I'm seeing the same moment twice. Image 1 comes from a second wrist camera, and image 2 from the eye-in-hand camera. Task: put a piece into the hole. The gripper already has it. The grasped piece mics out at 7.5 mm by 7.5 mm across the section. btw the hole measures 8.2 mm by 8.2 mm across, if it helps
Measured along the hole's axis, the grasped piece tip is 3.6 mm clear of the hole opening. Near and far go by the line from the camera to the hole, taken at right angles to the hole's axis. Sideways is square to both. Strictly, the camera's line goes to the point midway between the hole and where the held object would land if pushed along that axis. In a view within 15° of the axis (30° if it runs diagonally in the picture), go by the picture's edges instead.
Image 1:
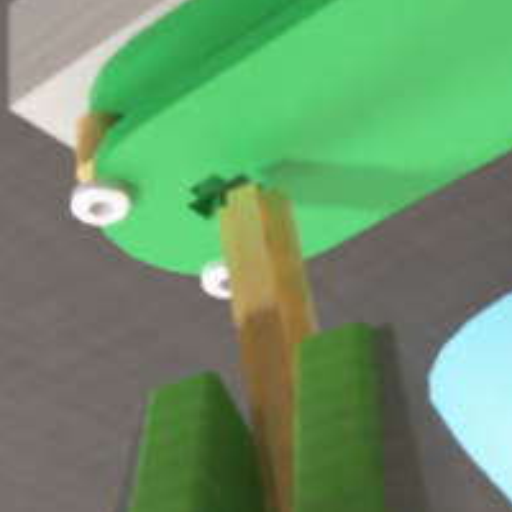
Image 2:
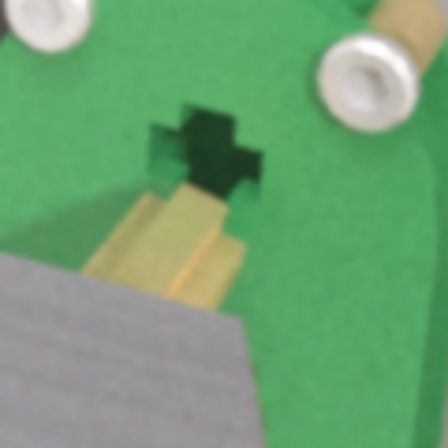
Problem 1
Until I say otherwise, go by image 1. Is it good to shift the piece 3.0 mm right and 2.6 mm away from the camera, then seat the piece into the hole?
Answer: No. That move goes the wrong way. Roll the piece 15° counterclockwise, as seen from its back end. Shift the piece 3.0 mm left and 2.6 mm away from the camera. Then slide it straight in.
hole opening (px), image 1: [224, 196]
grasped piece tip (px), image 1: [253, 205]
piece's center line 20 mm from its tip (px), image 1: [285, 370]
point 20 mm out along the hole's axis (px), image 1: [248, 357]
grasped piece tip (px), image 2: [188, 238]
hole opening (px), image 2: [204, 162]
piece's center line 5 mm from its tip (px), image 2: [162, 273]
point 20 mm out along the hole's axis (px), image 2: [93, 297]
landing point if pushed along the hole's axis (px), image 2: [206, 216]
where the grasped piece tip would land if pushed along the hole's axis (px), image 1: [249, 178]
